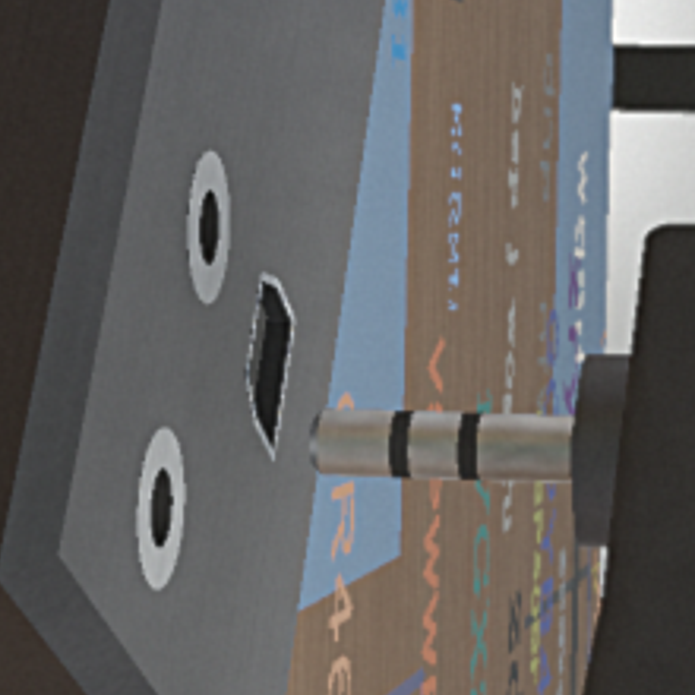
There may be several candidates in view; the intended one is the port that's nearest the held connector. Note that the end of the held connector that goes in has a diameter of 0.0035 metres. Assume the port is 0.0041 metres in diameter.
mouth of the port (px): [160, 508]
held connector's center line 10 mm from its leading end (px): [507, 447]
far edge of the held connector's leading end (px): [319, 441]
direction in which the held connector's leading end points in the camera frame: [-1.00, -0.03, 0.01]
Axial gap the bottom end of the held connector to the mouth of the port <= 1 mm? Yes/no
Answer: no
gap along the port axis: 7 mm
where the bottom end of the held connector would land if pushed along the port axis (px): [183, 438]
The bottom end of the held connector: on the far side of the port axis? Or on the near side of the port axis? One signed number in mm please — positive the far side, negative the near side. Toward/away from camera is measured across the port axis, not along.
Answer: +4
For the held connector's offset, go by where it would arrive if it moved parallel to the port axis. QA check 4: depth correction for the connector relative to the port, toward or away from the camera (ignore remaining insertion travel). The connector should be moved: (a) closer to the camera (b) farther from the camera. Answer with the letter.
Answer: a
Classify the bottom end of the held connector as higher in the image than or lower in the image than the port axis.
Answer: higher
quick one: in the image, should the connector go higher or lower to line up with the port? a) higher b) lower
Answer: b
